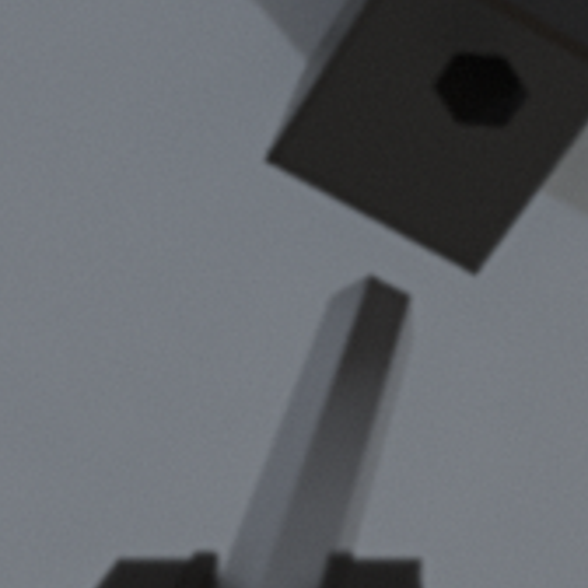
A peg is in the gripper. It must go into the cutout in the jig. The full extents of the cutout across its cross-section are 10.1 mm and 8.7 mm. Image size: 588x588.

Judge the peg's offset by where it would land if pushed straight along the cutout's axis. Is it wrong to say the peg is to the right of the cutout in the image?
Yes
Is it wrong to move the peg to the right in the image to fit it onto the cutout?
No
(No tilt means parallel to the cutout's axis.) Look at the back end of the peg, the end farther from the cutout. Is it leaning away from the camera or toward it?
Toward it
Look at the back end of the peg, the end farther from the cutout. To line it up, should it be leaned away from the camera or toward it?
Away
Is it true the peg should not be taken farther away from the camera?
Yes
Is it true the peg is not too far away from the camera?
No
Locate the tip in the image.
(372, 316)
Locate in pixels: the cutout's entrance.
(480, 90)
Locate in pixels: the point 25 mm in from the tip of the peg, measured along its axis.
(336, 423)
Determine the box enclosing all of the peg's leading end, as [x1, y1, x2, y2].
[331, 275, 413, 357]
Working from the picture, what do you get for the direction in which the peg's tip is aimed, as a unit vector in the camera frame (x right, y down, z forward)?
[-0.01, -0.28, 0.96]
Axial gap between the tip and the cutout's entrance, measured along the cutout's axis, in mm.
25 mm
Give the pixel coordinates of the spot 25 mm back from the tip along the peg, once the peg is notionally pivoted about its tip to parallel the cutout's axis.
(312, 495)
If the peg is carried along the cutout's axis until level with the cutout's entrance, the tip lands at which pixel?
(422, 168)
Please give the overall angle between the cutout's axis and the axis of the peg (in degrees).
18
